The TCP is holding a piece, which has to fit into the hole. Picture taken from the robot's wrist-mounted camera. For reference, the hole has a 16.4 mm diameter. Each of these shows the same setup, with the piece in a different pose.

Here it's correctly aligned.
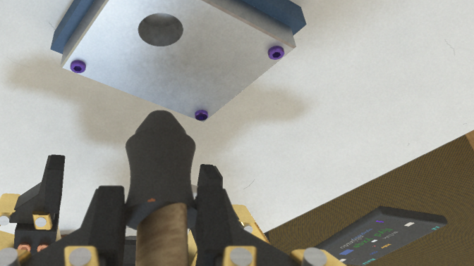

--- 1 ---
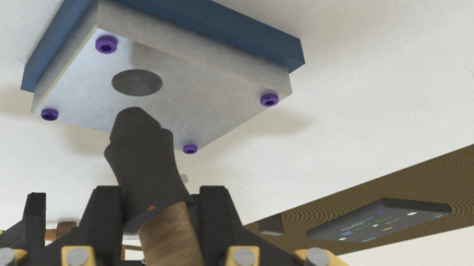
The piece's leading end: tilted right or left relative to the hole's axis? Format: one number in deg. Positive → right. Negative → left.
-16
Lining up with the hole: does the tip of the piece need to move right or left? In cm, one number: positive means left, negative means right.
-0.19
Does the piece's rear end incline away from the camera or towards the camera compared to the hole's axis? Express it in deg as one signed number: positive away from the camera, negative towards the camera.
-1
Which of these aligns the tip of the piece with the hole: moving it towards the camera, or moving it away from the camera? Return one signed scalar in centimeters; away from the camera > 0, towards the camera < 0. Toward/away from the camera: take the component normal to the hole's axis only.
0.37
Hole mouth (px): (137, 83)

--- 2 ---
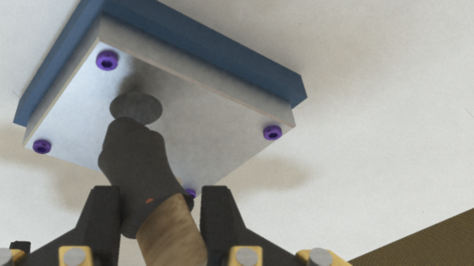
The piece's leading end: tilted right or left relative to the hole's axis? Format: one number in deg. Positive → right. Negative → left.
-21
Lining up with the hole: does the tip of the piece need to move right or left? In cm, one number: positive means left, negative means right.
-0.44
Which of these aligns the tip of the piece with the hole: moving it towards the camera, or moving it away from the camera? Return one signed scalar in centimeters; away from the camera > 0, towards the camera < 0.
-0.24
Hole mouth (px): (136, 109)

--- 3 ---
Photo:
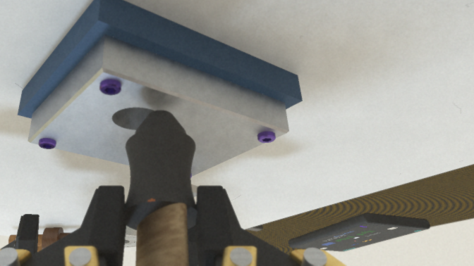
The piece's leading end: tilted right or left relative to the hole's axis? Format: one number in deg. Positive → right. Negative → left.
0
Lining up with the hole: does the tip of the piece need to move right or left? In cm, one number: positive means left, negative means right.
0.71
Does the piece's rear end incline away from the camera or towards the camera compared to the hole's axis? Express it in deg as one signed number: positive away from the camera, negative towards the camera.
-9
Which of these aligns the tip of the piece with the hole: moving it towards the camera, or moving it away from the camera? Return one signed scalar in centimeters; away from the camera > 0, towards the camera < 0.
0.69
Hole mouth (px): (137, 119)

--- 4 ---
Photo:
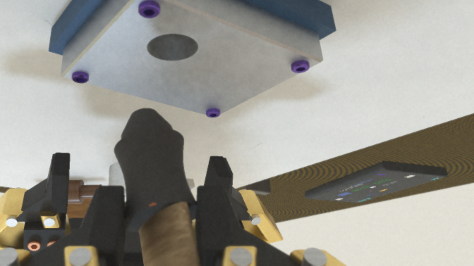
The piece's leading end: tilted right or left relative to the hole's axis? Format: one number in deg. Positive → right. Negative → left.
-10
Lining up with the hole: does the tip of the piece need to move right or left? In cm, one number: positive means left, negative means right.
-0.88
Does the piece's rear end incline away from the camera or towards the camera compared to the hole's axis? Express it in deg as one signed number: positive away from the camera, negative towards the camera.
-10
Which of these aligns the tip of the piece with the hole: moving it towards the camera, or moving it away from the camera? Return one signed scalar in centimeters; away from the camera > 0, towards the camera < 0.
-0.20
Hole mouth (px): (172, 48)

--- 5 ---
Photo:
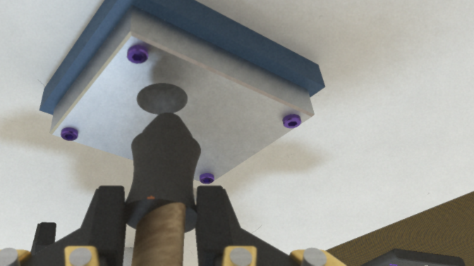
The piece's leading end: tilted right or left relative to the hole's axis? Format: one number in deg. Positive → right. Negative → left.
5
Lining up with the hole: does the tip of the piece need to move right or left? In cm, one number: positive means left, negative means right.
0.19
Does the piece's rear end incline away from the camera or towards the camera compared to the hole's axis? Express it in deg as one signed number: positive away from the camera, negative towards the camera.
-3
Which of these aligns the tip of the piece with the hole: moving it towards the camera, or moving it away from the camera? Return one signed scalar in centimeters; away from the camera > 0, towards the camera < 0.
0.04
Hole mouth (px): (162, 99)

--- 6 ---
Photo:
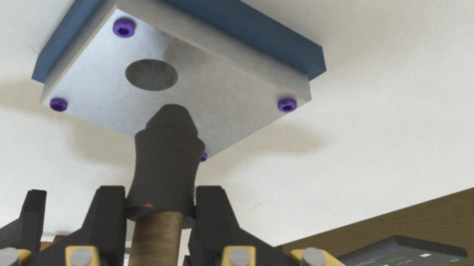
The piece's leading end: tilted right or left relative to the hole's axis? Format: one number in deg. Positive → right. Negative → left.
4
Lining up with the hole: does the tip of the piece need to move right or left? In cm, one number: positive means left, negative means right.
0.78
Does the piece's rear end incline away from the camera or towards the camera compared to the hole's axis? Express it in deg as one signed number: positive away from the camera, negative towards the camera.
5
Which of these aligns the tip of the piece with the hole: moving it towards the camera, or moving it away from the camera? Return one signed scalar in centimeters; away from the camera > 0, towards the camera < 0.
-0.11
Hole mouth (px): (151, 75)

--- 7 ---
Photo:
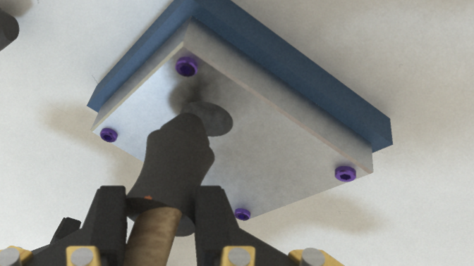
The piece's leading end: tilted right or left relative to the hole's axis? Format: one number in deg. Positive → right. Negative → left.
3
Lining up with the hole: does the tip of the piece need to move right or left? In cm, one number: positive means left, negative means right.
-0.45
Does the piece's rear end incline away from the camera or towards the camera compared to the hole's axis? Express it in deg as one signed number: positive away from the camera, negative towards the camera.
3
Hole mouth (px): (206, 119)
